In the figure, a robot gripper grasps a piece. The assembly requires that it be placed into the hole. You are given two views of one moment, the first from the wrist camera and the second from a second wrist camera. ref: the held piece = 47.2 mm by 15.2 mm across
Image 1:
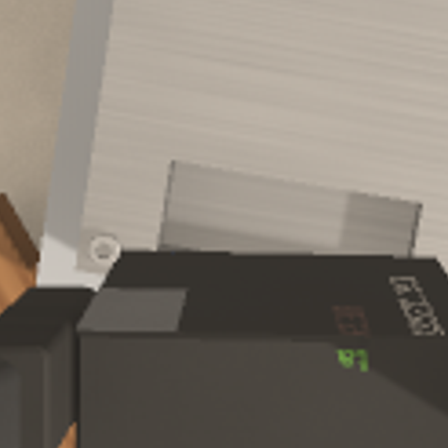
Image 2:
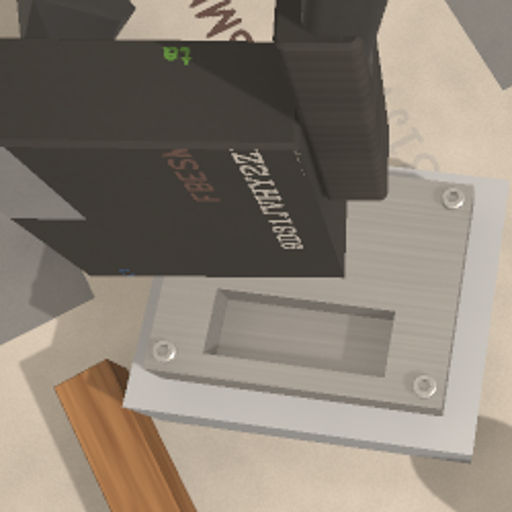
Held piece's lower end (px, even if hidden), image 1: (278, 301)
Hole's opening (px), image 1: (288, 228)
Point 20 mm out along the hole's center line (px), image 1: (286, 248)
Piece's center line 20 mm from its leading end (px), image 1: (279, 339)
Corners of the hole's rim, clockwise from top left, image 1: (170, 159), (422, 203), (405, 295), (156, 252)
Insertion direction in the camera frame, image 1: [0.01, -0.16, 0.99]
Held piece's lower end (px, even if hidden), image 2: (221, 240)
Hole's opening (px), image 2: (299, 332)
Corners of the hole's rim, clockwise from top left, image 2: (217, 288), (395, 311), (384, 377), (202, 353)
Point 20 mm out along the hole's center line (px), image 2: (279, 309)
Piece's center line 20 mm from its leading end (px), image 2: (182, 187)
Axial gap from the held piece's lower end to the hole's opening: 60.4 mm
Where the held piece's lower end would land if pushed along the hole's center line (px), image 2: (298, 332)
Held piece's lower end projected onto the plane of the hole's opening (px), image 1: (288, 227)
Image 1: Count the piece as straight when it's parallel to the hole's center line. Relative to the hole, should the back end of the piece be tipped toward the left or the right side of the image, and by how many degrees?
Toward the left side, 3 degrees
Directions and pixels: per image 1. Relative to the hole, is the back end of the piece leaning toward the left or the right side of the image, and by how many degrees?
Toward the right side, 3 degrees
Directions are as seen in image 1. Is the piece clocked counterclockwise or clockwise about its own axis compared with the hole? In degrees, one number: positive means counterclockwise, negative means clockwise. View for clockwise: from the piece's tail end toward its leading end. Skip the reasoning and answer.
8
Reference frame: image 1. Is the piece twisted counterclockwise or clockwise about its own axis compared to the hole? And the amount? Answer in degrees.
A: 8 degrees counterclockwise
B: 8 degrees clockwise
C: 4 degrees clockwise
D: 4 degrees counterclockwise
A
